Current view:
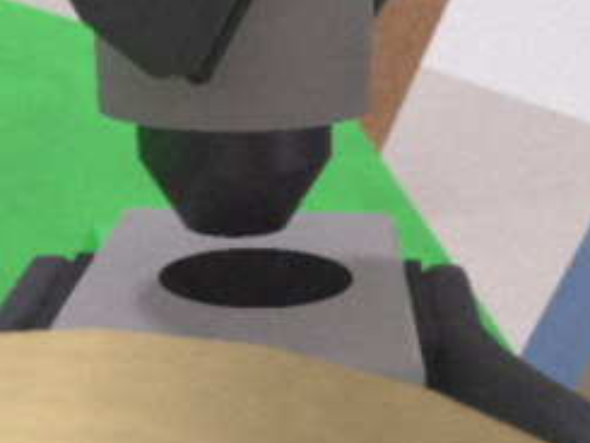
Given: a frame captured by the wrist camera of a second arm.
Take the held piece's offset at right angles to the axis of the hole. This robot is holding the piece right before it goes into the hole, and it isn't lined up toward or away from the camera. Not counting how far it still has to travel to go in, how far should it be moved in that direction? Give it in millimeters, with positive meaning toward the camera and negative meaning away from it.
+3 mm
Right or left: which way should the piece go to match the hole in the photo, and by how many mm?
Right, 2 mm
